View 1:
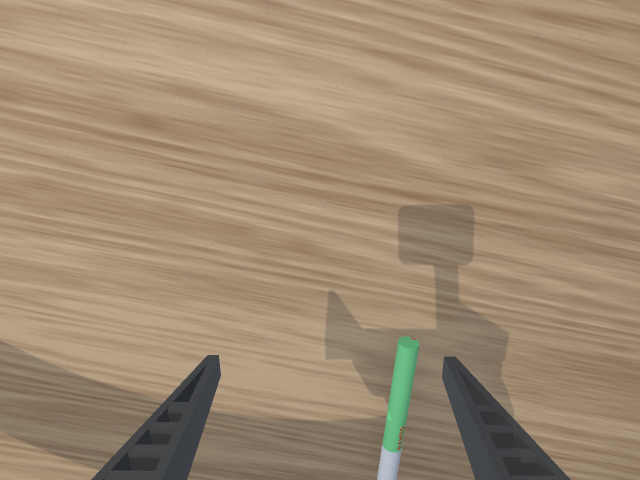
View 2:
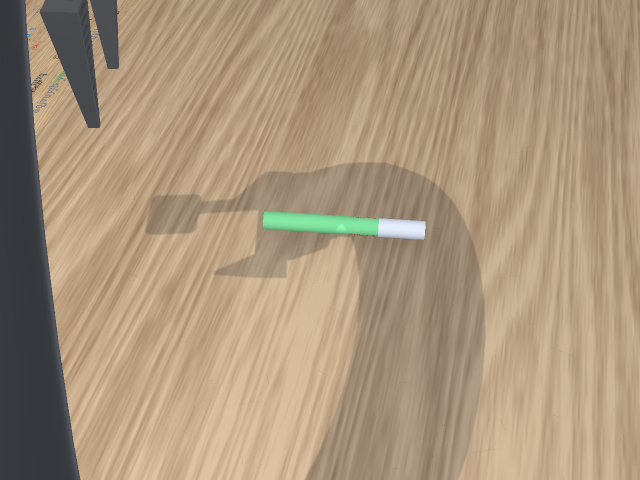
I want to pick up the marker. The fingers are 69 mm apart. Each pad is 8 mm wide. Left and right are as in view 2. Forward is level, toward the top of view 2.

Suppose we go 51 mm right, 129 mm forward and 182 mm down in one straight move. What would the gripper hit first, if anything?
The table
